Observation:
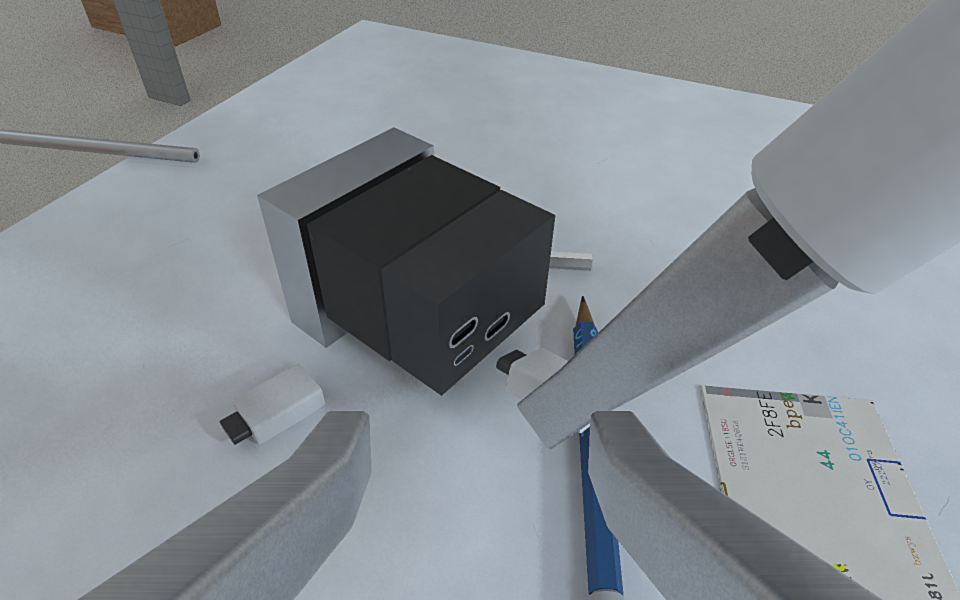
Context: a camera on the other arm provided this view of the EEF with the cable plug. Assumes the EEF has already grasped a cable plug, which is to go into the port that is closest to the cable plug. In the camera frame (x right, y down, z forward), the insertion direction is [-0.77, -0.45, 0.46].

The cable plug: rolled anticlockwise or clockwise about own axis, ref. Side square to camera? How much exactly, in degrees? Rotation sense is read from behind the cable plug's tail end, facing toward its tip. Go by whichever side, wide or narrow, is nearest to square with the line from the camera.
anticlockwise, 34 deg
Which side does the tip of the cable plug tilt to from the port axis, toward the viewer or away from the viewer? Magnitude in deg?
away, 4 deg
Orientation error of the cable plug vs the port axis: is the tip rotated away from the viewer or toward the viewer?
away
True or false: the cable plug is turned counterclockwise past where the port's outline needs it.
False
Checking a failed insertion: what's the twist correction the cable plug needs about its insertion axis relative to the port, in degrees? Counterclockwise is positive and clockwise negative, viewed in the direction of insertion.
19°
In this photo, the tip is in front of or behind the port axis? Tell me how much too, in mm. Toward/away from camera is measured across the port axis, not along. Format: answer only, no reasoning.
in front, 0.2 mm
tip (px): (506, 358)
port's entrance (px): (463, 332)
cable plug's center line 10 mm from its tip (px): (532, 373)
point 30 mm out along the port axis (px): (537, 378)
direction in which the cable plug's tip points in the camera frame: [-0.76, -0.39, 0.52]
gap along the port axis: 18.0 mm
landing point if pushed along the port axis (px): (463, 331)
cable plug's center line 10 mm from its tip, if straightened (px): (532, 374)
